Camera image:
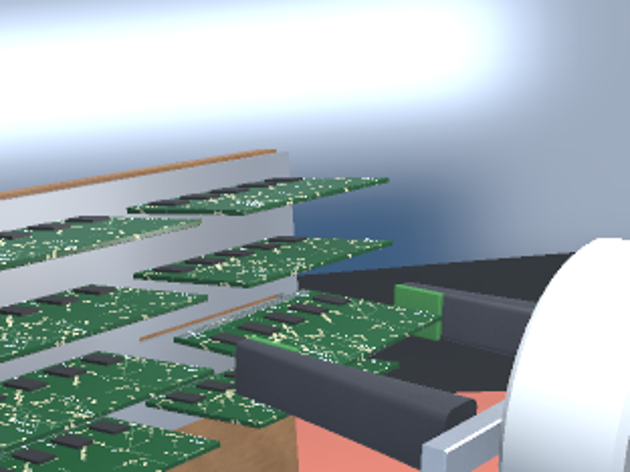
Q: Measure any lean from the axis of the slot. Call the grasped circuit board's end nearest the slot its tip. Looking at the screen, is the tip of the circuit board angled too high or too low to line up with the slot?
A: Too high
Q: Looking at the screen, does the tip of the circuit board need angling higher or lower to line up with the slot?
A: Lower
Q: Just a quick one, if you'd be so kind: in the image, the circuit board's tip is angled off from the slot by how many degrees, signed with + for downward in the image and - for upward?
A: -5°
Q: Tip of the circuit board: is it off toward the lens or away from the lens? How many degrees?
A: Toward the lens, 6°
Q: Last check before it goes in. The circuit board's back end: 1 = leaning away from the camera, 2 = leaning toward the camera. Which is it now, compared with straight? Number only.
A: 1
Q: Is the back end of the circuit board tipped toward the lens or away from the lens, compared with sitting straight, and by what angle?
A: Away from the lens, 6°
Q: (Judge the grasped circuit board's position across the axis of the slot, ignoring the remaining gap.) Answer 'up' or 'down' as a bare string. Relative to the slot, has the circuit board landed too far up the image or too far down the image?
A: up
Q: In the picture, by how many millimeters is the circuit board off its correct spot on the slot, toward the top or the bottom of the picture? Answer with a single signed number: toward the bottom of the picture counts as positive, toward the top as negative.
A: -2 mm
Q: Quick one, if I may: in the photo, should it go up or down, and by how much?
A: Down, 2 mm
